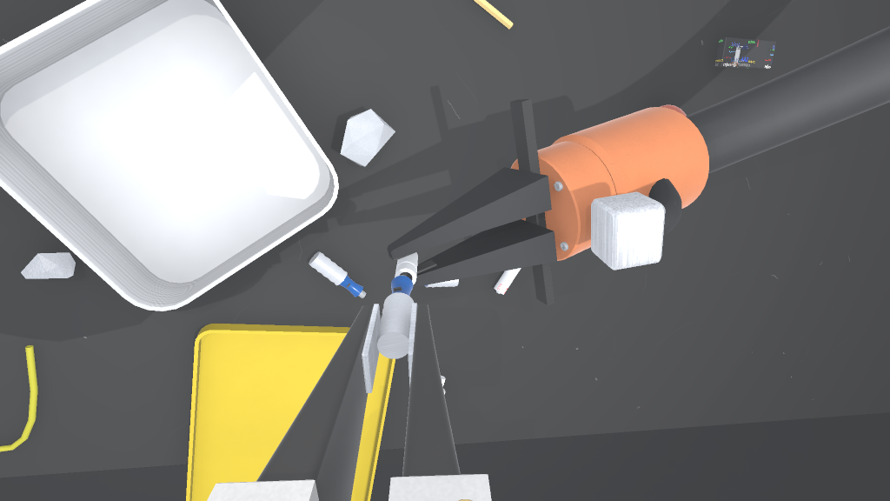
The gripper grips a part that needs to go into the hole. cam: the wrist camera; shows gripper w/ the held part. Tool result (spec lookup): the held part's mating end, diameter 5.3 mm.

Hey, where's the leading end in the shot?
[402, 279]
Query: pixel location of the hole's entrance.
[405, 278]
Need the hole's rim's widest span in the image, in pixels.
13
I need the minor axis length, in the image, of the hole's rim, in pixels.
11
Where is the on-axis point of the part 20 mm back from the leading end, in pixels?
[399, 302]
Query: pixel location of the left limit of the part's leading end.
[397, 279]
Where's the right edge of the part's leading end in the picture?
[408, 280]
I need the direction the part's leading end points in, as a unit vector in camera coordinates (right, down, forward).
[-0.03, -0.41, 0.91]
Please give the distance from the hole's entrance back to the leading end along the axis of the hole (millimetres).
1.5
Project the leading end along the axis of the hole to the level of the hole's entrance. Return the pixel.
[403, 278]
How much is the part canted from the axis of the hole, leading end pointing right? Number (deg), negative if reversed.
0
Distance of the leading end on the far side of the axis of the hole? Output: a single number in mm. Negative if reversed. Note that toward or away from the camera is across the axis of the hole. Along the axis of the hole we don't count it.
0.2
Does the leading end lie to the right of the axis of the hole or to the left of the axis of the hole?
Left
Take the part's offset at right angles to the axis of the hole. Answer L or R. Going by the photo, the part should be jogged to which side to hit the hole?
R
